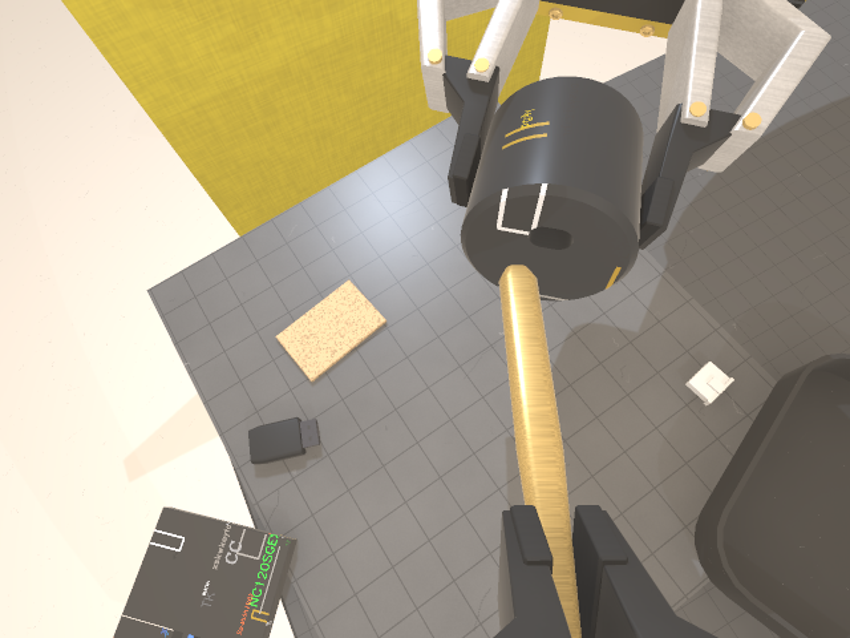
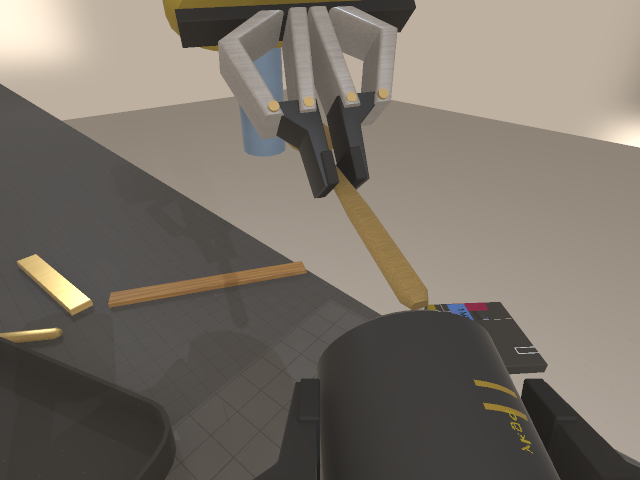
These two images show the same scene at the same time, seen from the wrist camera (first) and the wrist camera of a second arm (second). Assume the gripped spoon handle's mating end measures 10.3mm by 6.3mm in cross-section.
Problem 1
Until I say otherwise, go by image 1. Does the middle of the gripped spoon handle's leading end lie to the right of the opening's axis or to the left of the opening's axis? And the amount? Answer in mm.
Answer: 8 mm left
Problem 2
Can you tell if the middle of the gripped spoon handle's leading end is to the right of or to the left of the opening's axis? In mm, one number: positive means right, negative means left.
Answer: -8
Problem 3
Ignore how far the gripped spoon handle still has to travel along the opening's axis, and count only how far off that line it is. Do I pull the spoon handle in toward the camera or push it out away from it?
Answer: Push it out away from the camera, 2 mm.
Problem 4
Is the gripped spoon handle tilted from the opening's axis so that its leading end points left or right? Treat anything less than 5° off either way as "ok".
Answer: left
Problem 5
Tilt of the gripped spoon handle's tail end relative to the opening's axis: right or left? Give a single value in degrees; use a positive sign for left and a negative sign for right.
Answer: -14.4
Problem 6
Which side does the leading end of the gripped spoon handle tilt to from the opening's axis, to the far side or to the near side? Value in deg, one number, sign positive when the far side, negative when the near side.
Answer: 0.7
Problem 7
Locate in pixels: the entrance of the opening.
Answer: x=550, y=238
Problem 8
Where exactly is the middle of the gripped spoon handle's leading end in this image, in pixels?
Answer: x=516, y=269
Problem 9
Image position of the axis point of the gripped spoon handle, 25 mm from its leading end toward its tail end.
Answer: x=526, y=349
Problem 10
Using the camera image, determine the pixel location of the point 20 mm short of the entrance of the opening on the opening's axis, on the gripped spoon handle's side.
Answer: x=541, y=295
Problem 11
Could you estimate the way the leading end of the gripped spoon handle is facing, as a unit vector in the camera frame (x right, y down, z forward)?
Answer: [-0.01, -0.84, 0.54]
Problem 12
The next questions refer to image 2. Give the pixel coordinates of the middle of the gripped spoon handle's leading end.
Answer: x=419, y=305
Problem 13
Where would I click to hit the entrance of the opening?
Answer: x=405, y=346
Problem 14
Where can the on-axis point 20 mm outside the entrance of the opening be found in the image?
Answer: x=390, y=294
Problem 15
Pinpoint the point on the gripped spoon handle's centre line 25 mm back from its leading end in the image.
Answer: x=385, y=252
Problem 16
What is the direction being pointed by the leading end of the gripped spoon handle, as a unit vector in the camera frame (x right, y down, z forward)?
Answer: [0.31, 0.64, -0.70]
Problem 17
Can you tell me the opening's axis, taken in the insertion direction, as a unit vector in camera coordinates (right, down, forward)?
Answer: [0.07, 0.64, -0.76]
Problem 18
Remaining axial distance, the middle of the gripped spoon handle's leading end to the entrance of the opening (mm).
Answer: 14 mm
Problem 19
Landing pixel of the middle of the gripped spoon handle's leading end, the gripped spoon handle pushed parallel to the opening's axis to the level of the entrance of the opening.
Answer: x=432, y=343
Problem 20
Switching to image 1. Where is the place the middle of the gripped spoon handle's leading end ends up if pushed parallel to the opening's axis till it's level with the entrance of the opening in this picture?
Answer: x=523, y=230
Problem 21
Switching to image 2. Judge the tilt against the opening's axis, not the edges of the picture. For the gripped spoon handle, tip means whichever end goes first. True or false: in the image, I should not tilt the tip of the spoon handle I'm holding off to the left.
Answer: False
